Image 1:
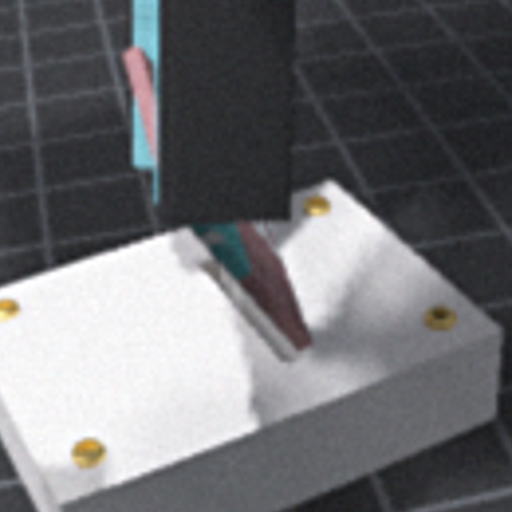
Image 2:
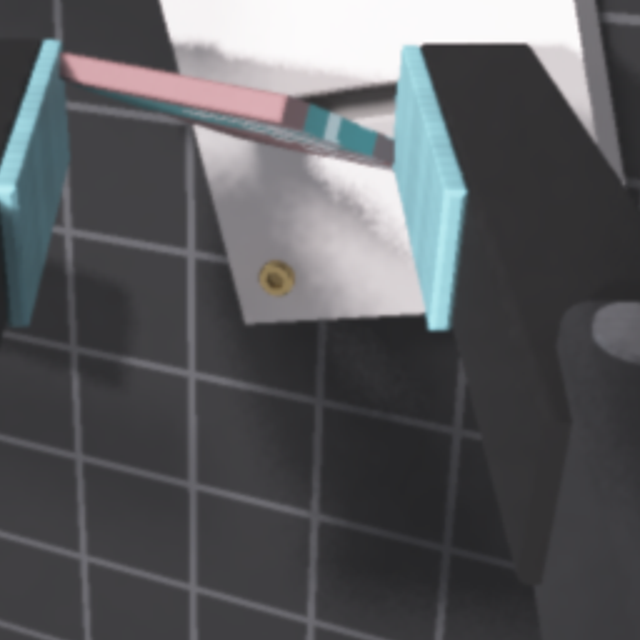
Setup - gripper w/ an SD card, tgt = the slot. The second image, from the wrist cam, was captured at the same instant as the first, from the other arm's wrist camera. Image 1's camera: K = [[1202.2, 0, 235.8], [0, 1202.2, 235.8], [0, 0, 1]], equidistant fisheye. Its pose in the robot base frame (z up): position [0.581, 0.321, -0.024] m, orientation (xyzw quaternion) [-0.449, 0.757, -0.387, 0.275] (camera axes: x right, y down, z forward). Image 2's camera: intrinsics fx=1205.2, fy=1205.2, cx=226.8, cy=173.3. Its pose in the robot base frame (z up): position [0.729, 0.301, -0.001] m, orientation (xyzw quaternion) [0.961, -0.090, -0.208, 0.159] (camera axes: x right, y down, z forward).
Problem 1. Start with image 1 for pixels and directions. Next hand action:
Swing the SD card's tail end 23 degrees right and 19 degrees away from the camera, pivoting on its leading end. Roll it 17 degrees counterclockwise, as seen from its tail end. Shift the SD card 3.9 mm left and 1.7 mm away from the camera. Then slide it straight in.

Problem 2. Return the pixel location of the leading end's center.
[280, 274]

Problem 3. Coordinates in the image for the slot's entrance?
[250, 304]

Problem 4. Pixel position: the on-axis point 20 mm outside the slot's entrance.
[239, 167]

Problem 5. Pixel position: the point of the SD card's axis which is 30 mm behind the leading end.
[159, 128]

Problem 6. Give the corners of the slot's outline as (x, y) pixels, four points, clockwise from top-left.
[197, 260], [218, 252], [310, 353], [286, 362]

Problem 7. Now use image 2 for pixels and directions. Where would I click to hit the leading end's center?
[338, 149]

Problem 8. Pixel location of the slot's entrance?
[378, 102]

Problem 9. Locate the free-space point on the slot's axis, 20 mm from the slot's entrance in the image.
[318, 169]

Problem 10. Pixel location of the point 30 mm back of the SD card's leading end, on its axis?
[166, 88]

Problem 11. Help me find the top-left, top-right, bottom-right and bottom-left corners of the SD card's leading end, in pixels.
[242, 119], [452, 162], [447, 183], [237, 138]

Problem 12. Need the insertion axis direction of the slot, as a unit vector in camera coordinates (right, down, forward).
[0.37, -0.34, 0.86]

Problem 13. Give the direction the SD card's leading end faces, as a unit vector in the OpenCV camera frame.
[0.53, 0.14, 0.84]

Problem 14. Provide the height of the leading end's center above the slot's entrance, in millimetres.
5.5 mm

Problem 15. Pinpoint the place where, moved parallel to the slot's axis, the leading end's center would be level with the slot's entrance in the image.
[354, 132]

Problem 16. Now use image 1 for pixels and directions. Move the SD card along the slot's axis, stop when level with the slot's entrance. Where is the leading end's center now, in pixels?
[282, 310]

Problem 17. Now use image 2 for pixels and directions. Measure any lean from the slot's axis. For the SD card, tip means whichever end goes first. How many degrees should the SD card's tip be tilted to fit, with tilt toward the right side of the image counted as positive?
-13°

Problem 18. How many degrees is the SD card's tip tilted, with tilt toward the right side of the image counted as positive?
13°
